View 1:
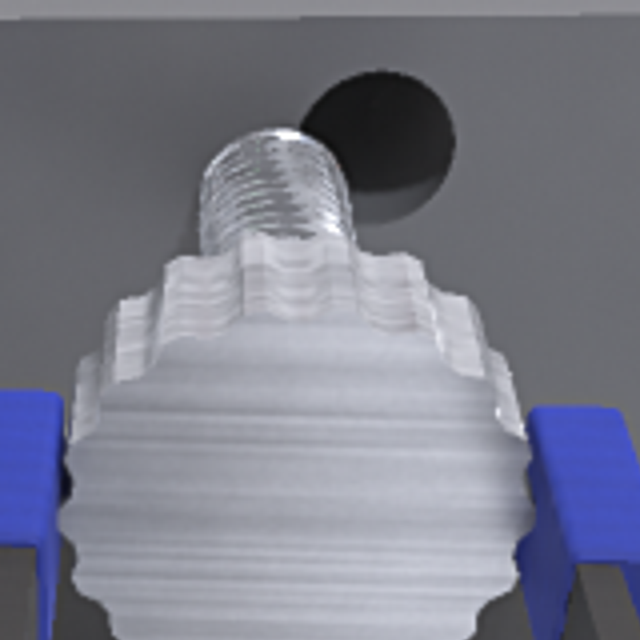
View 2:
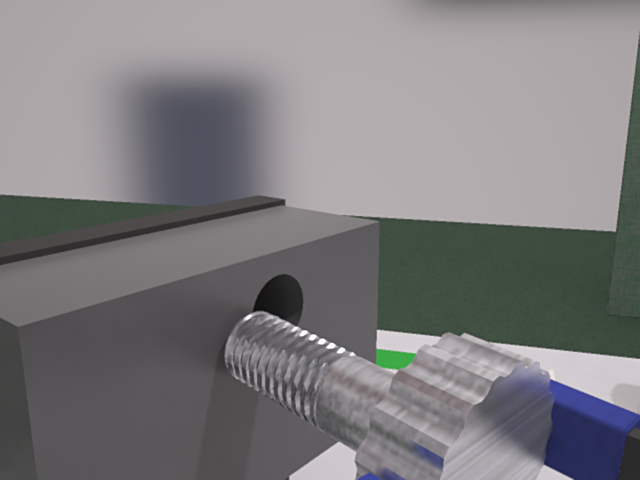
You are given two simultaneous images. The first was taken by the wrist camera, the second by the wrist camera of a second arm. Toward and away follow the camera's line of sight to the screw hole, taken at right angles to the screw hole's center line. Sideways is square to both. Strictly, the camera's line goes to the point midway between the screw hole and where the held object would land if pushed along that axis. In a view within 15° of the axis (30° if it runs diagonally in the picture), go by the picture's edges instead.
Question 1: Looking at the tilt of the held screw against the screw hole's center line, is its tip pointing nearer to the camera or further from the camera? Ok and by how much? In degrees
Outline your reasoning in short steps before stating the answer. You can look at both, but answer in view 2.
Tip at x=251, y=344
50 mm back along its center line: x=440, y=447
If it were straight, that would be at x=457, y=420
The difference has a component of 6.7 px nearer to the camera
At about 2.39 px/mm, that's 6.7 / 2.39 = 2.8 mm
Its tail end leans asin(2.8 / 50) = 3° that way, so its tip points further from the camera
Final answer: further, 3°
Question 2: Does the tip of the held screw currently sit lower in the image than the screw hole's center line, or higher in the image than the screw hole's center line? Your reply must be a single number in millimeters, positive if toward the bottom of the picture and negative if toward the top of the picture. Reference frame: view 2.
9.0
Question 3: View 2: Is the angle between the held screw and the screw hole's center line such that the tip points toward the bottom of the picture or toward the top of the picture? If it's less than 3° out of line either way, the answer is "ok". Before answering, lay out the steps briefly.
Tip at x=251, y=344
50 mm back along its center line: x=440, y=447
If it were straight, that would be at x=457, y=420
The difference has a component of 30.9 px toward the bottom of the picture
At about 6.1 px/mm, that's 30.9 / 6.1 = 5.1 mm
Its tail end leans asin(5.1 / 50) = 6° that way, so its tip points toward the top of the picture
Final answer: up
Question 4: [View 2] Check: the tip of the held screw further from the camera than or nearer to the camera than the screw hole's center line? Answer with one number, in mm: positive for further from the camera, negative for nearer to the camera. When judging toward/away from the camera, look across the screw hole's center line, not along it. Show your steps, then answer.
View 2: tip at x=251, y=344, screw hole at x=278, y=310
View 1: tip at x=272, y=194, screw hole at x=374, y=150
Let g be the gap along the axis, d the offset away from view 2's camera, and s the offset downward in view 2
s ≈ 9.0 mm
In view 2 it looks -3.6 mm out along the axis: 0.76 g + 0.65 d - 0.03 s = -3.6
In view 1 it looks -11.6 mm across the axis (right is positive): 0.51 d - 0.86 s = -11.6
Solving: g = 2.1 mm, d = -7.6 mm
Final answer: -7.6
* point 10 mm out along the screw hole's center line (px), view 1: x=391, y=185
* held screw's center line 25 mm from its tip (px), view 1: x=280, y=307
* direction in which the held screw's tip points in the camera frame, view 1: [0.03, -0.58, 0.82]
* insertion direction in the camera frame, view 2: [-0.77, -0.16, 0.62]
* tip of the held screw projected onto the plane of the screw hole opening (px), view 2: x=244, y=341
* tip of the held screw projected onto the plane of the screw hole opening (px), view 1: x=270, y=187
